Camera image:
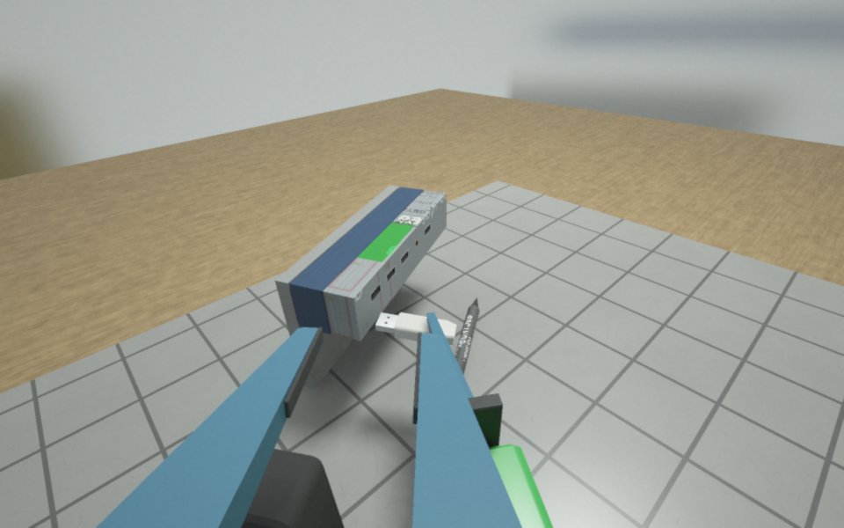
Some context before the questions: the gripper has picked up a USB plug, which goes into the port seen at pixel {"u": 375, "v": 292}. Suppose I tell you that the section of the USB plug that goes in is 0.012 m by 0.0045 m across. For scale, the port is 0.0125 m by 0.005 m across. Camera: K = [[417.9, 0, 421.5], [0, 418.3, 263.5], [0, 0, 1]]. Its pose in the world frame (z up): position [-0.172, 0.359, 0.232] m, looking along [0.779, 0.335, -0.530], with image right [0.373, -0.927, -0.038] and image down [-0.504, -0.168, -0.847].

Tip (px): [378, 321]
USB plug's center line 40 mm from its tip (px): [442, 332]
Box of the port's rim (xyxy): [370, 284, 380, 301]
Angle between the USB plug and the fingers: 69 deg
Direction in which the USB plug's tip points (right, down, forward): [-0.98, -0.15, 0.15]
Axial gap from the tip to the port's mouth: 6.5 mm
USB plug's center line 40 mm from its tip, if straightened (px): [439, 336]
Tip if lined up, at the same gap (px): [385, 294]
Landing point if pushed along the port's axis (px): [369, 319]

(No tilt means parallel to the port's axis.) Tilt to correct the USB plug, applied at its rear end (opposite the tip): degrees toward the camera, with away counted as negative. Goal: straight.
11°

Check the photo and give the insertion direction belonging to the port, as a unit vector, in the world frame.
[0.00, 1.00, 0.00]

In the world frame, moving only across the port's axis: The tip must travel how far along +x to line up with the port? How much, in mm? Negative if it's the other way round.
11.6

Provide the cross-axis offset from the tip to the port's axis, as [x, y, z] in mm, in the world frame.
[11.6, 0.0, 12.1]

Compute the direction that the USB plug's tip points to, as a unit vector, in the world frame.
[-0.17, 0.98, 0.08]

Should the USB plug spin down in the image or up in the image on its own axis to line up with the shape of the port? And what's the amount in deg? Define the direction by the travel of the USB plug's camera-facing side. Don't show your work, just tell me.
0 deg

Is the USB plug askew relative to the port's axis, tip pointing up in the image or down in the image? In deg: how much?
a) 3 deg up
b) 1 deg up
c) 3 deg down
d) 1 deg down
c

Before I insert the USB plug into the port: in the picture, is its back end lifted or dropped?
Lifted
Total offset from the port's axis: 16.8 mm
